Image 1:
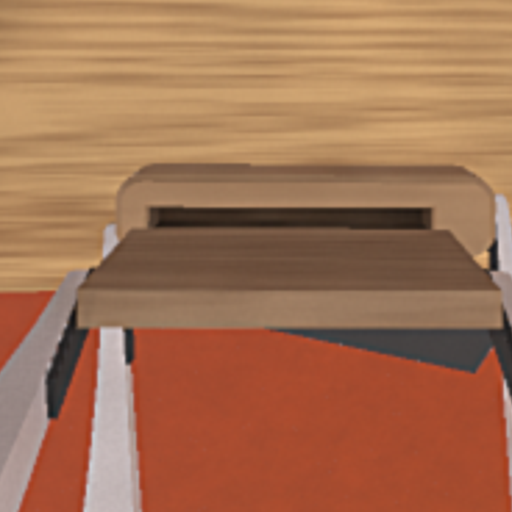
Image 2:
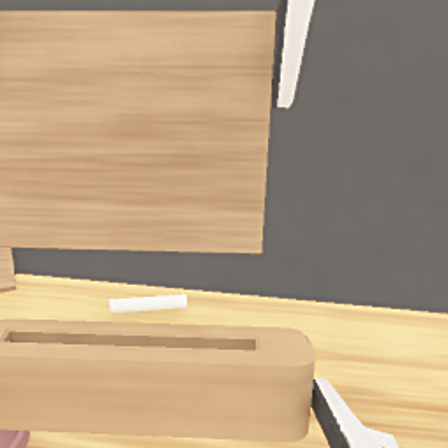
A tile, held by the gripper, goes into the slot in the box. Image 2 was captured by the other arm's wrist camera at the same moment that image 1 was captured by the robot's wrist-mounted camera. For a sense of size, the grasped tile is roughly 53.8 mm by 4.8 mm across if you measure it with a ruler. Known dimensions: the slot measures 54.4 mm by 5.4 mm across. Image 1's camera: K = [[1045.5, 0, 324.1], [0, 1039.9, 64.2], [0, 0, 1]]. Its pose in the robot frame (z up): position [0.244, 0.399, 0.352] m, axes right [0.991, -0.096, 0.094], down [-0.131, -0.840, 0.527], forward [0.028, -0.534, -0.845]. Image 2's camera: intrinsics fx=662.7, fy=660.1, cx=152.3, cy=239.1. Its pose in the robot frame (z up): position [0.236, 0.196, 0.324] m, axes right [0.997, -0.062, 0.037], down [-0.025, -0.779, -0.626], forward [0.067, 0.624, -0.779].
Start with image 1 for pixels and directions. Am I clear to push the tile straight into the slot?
Yes. It's lined up and straight, so guide it straight in.
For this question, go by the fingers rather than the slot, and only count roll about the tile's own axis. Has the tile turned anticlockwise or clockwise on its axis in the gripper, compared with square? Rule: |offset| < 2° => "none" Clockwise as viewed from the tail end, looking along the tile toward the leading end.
none
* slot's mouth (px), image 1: [291, 222]
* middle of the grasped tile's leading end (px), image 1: [290, 242]
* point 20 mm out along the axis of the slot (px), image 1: [290, 241]
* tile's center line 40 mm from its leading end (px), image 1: [290, 298]
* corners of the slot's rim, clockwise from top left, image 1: [147, 207], [433, 208], [433, 236], [147, 235]
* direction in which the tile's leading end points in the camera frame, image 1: [-0.03, -0.01, 1.00]
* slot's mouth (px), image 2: [129, 338]
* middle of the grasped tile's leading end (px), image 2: [128, 246]
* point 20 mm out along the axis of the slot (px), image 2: [128, 252]
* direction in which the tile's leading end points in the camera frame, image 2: [0.00, 0.94, 0.34]
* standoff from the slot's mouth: 21.3 mm
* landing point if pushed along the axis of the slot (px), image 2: [129, 338]
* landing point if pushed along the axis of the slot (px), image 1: [291, 222]
